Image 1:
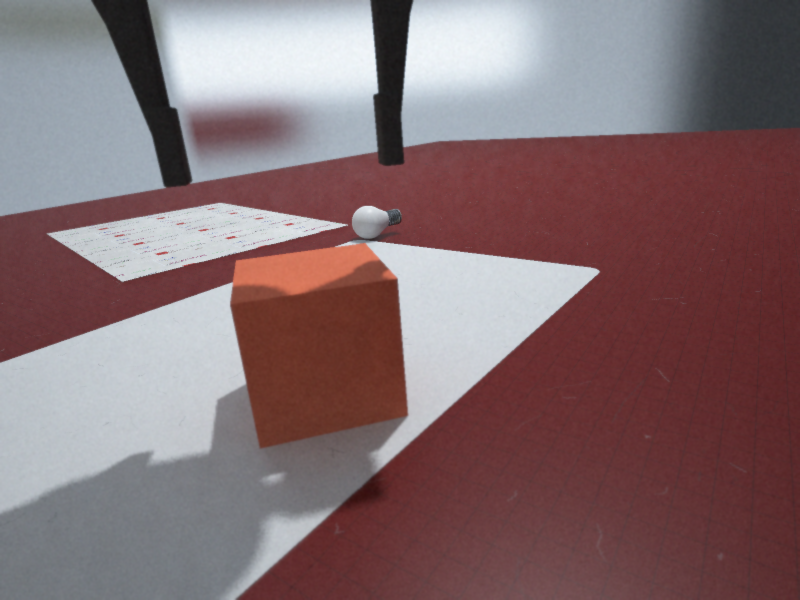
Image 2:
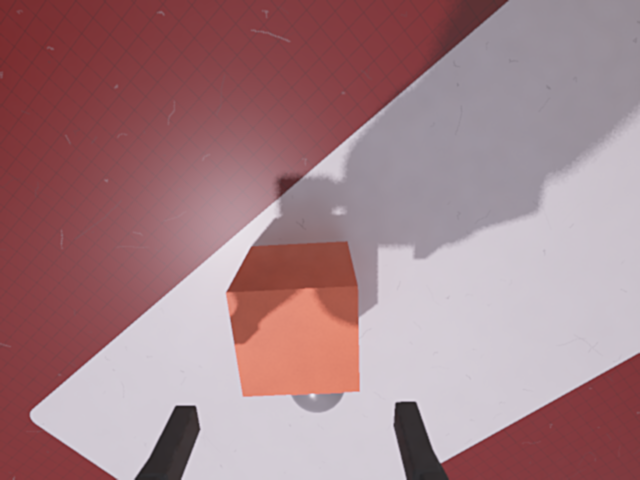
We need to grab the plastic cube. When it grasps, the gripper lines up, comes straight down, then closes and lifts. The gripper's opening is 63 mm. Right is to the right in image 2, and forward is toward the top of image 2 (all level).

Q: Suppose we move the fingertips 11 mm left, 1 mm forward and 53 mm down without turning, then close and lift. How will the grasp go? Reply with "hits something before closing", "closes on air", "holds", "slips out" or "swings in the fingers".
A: hits something before closing

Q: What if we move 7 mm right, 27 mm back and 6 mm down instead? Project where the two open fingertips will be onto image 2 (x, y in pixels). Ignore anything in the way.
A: (232, 460) and (405, 457)

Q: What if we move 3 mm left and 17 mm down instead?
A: (207, 379) and (376, 376)

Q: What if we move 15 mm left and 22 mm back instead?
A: (164, 466) and (346, 463)

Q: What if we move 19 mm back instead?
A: (205, 458) and (389, 455)
